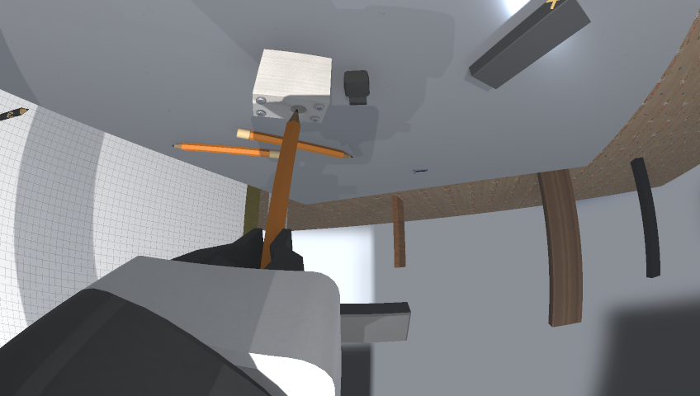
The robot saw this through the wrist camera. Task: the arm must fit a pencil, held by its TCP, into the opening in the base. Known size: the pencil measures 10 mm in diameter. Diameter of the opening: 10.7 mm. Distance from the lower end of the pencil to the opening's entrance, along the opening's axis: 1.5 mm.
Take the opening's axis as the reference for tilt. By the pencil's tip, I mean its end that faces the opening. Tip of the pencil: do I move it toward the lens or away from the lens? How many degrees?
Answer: Toward the lens, 14°
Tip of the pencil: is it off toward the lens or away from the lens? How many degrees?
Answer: Away from the lens, 14°
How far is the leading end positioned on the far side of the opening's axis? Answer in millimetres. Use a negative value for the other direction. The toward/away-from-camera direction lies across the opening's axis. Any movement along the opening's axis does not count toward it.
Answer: -2.9
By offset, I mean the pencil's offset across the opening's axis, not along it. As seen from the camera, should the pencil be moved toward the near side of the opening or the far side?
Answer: far
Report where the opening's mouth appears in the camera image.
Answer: [298, 110]
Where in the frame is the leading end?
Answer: [296, 109]
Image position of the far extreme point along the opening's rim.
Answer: [297, 114]
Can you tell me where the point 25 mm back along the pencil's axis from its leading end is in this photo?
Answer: [291, 137]
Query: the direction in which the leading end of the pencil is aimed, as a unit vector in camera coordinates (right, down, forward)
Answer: [0.01, -0.87, 0.49]
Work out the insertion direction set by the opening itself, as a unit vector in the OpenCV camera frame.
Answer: [0.00, -0.97, 0.25]
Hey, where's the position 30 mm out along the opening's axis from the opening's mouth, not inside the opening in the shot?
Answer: [294, 150]
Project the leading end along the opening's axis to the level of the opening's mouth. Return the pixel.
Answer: [297, 107]
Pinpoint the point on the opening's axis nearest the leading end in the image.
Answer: [297, 112]
